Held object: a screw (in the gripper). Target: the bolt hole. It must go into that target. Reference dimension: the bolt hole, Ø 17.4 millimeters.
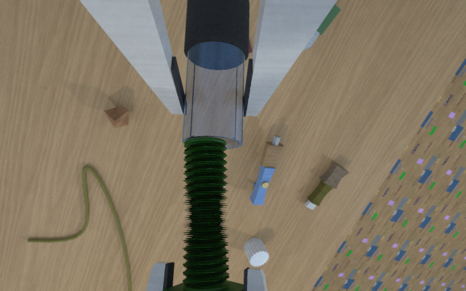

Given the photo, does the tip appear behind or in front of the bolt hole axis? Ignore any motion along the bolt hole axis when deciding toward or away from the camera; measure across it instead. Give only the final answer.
in front
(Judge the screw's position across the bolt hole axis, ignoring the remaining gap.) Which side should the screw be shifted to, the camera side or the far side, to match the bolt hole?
The far side, 4 mm.
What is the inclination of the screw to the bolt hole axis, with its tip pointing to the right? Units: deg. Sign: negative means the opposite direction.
-3
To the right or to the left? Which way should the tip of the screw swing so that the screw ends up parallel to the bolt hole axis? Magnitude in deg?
3° right
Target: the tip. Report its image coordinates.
(205, 142)
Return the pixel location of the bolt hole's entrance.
(212, 143)
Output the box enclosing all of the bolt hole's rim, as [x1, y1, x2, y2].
[189, 137, 235, 148]
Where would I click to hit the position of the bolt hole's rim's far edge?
(212, 147)
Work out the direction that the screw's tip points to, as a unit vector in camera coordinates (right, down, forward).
[-0.03, -0.98, 0.22]
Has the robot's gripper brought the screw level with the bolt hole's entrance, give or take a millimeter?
yes
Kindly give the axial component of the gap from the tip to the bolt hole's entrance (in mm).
1
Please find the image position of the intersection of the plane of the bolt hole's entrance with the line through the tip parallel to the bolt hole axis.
(205, 140)
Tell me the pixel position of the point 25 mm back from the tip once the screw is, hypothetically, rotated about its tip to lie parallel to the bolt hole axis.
(202, 211)
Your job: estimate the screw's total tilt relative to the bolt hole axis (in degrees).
3
